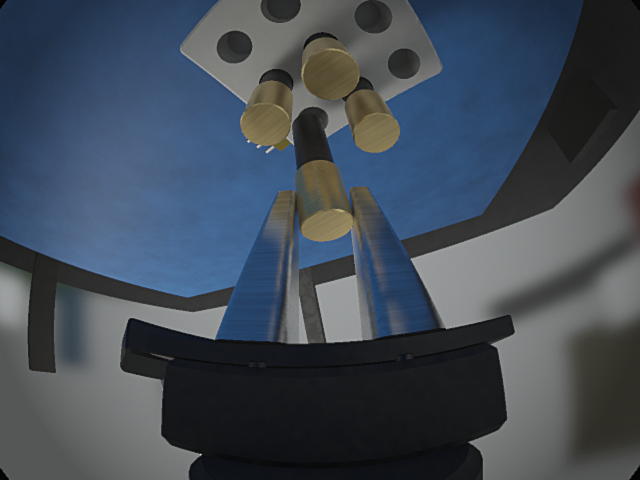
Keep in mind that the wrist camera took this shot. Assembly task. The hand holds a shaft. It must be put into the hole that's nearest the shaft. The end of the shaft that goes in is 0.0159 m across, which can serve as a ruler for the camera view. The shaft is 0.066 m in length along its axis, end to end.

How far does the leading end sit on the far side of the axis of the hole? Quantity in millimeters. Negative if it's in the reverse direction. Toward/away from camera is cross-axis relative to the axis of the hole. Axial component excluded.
-3.0
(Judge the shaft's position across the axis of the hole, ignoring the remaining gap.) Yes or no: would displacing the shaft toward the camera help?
No
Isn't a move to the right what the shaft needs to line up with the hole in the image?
Yes
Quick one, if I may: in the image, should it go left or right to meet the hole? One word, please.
right
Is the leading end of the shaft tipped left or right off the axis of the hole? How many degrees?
Left, 5°
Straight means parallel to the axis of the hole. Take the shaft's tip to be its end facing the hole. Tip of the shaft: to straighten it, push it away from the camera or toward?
Away
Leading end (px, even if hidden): (307, 124)
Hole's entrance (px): (312, 120)
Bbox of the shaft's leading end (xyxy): [295, 114, 318, 134]
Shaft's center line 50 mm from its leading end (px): (320, 193)
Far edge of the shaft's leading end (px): (307, 134)
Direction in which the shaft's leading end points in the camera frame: [-0.14, -0.84, 0.53]
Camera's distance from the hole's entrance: 14.2 cm
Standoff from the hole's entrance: 9.8 mm
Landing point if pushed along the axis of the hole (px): (306, 116)
